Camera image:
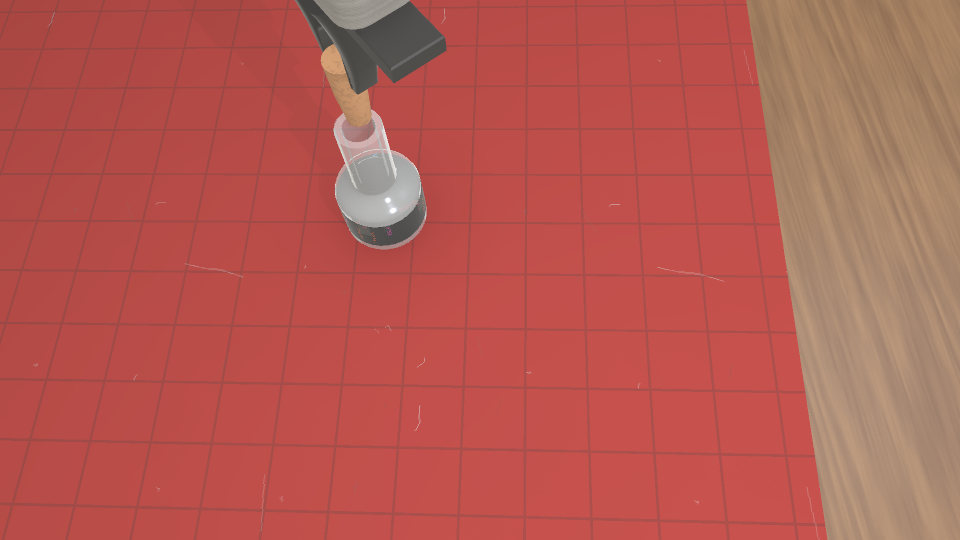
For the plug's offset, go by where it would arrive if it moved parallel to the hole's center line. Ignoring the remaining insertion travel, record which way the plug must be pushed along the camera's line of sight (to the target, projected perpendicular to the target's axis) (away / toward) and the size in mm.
Toward, 2 mm

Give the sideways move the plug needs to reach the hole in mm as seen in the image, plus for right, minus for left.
-2 mm

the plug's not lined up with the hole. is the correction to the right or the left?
to the left

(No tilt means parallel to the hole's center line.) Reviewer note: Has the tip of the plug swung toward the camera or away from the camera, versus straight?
The tip has swung 2° away from the camera.

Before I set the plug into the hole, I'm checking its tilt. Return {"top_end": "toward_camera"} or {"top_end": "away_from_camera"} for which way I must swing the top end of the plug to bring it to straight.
{"top_end": "away_from_camera"}
